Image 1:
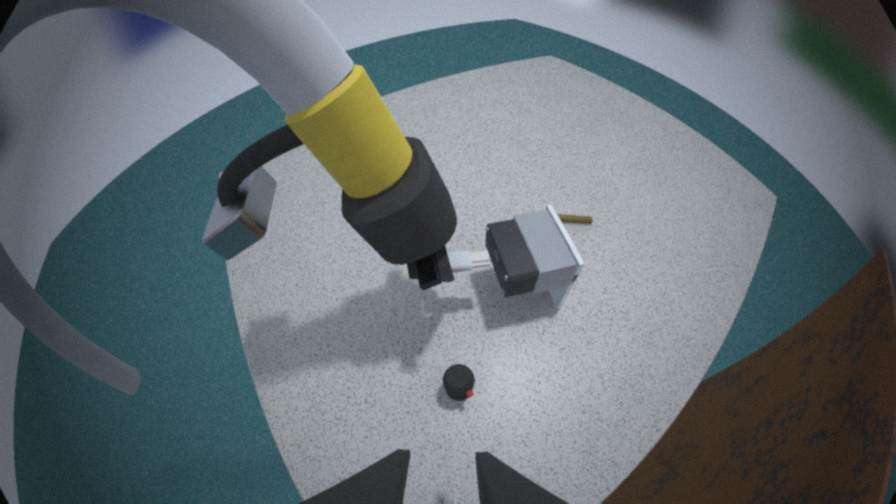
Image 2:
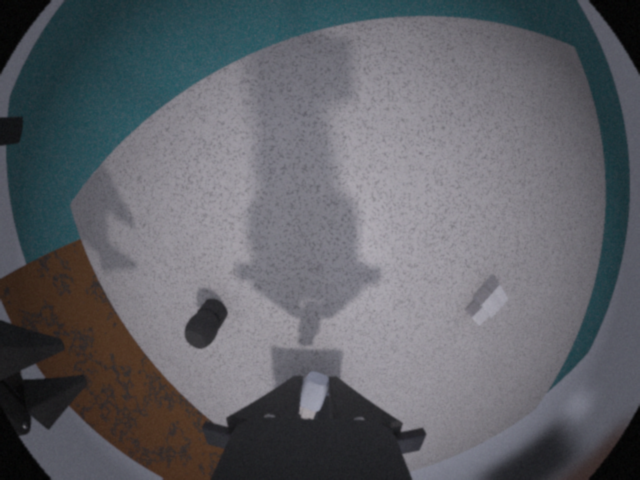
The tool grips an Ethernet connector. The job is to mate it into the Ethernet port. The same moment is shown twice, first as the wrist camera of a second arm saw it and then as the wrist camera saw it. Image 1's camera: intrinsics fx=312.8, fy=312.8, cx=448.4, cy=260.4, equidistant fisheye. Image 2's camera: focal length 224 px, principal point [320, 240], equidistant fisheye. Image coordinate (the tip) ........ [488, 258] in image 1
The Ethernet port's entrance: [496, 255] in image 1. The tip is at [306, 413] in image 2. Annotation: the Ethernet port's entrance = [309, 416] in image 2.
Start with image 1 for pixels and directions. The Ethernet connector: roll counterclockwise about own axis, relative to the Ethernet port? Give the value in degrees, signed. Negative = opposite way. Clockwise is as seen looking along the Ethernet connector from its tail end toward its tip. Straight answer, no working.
-18.5

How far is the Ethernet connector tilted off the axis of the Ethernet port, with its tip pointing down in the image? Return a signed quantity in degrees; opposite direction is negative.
5.3

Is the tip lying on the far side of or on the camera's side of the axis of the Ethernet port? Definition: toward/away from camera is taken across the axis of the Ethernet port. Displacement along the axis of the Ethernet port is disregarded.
camera's side

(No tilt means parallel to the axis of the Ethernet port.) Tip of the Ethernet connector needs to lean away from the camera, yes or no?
Yes

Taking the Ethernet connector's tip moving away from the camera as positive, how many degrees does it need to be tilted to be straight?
8.3°

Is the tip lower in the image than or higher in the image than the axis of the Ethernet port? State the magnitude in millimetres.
lower, 1.1 mm
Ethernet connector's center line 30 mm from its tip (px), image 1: [453, 262]
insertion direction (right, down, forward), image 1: [0.98, -0.20, 0.09]
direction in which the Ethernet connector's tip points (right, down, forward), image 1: [0.99, -0.11, -0.05]
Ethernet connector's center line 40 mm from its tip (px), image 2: [316, 382]
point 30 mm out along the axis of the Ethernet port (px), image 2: [309, 397]
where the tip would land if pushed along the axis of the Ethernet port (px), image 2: [307, 417]
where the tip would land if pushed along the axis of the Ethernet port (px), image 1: [497, 256]

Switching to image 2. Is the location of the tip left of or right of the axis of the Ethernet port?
left

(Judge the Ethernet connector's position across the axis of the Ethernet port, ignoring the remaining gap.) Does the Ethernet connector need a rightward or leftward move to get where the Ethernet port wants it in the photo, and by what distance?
Rightward, 2.1 mm
